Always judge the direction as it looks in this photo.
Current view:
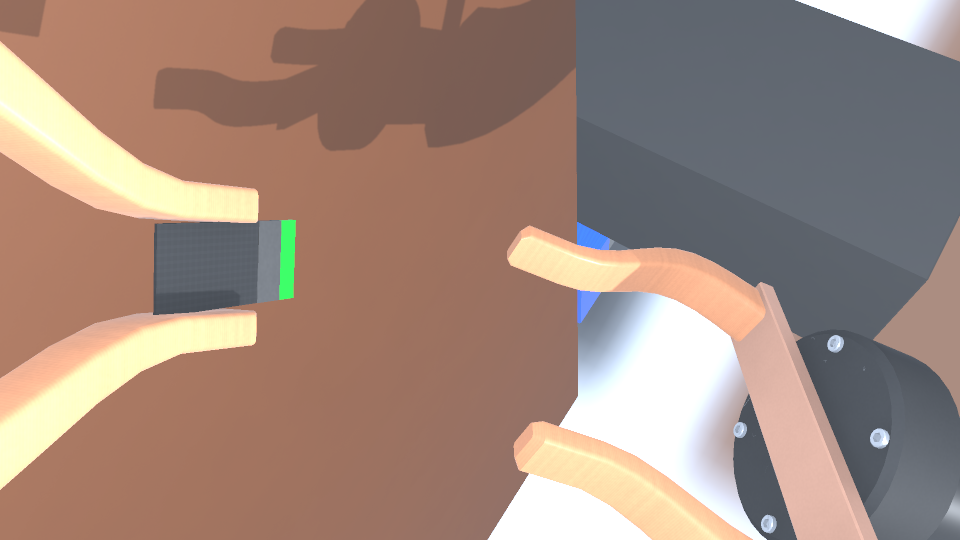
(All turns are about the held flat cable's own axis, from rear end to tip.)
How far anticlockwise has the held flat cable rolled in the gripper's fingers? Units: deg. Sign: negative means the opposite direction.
-5

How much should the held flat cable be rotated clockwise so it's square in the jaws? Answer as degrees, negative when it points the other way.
-5
